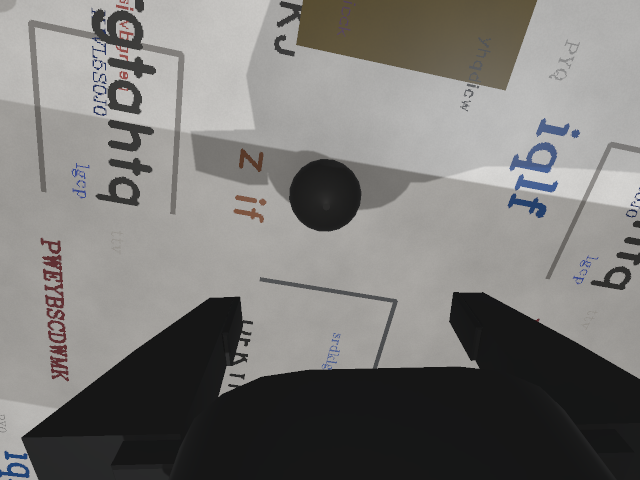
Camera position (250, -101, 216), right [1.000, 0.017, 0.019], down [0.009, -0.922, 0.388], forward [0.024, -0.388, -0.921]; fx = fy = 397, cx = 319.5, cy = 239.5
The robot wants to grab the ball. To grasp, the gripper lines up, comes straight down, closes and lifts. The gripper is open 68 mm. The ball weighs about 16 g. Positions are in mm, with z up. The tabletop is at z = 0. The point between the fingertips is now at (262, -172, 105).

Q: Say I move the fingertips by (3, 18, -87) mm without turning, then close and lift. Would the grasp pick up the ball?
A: Yes

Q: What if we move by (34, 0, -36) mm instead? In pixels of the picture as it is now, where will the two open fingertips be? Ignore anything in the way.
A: (340, 263) and (505, 260)

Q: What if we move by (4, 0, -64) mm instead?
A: (271, 236) and (415, 233)

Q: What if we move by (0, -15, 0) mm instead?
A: (244, 349) and (444, 344)
